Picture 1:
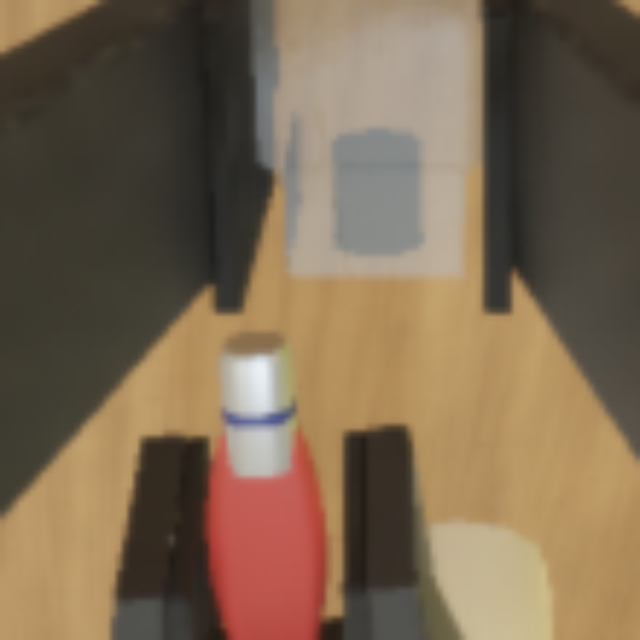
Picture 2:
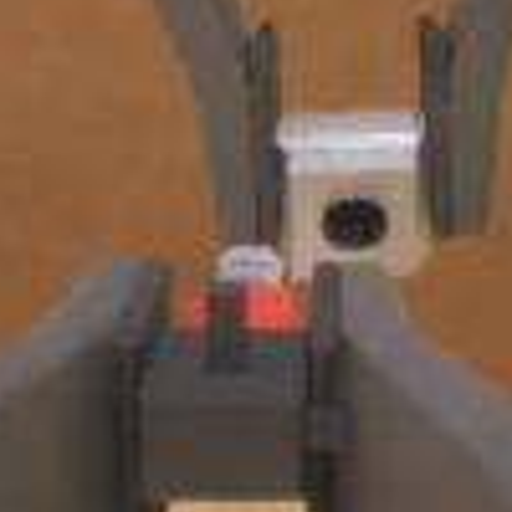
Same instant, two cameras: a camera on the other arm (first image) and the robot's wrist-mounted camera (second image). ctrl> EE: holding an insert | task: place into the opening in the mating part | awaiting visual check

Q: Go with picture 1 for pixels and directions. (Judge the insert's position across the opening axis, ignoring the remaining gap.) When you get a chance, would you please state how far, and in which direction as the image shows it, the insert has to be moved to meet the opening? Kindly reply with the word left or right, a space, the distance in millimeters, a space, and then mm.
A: right 9.9 mm

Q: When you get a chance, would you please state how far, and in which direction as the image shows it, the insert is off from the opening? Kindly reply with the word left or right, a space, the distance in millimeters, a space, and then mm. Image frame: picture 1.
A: left 9.9 mm

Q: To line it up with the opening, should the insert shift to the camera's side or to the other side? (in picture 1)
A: the camera's side

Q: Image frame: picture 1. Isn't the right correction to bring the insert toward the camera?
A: Yes
